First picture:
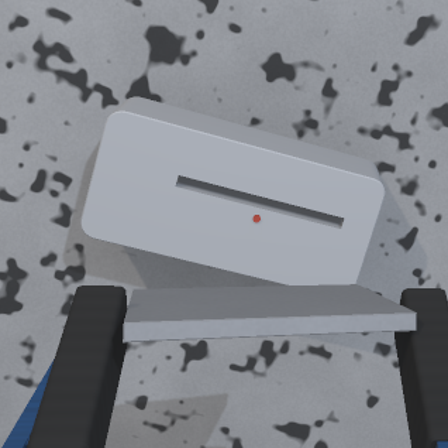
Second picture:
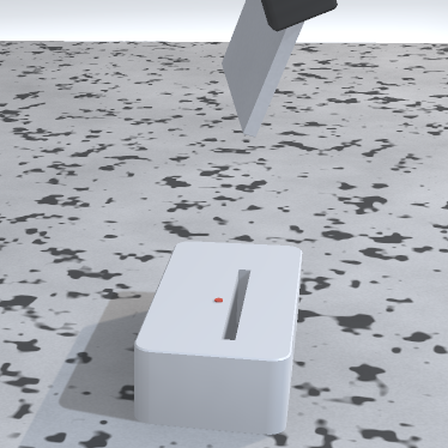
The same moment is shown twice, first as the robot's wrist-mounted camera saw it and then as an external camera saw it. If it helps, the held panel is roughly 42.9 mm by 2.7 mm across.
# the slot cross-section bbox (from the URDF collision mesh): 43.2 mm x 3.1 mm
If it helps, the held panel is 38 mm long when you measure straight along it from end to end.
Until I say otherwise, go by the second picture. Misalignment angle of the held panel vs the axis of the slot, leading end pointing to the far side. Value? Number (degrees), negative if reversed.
6

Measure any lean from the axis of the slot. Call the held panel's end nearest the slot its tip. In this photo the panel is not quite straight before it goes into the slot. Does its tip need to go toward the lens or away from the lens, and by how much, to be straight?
Toward the lens, 6°

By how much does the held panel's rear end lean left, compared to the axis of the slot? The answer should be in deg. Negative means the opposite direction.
-19

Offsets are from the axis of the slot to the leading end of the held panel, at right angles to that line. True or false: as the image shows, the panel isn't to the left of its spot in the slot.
False

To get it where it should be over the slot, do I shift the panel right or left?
right

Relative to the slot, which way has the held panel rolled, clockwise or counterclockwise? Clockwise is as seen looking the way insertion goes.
Counterclockwise
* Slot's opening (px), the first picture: (261, 202)
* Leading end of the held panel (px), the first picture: (249, 293)
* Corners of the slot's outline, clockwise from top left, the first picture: (178, 175), (344, 218), (341, 229), (175, 186)
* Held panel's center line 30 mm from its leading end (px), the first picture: (269, 318)
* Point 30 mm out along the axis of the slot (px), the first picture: (255, 247)
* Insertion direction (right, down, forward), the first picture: [-0.11, -0.21, 0.97]
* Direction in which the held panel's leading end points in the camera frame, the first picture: [-0.27, 0.10, 0.96]
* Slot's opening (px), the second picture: (237, 302)
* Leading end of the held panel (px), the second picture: (236, 98)
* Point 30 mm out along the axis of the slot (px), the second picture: (242, 180)
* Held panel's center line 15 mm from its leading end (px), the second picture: (263, 32)
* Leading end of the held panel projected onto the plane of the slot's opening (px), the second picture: (228, 301)
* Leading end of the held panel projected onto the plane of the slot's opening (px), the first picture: (259, 209)
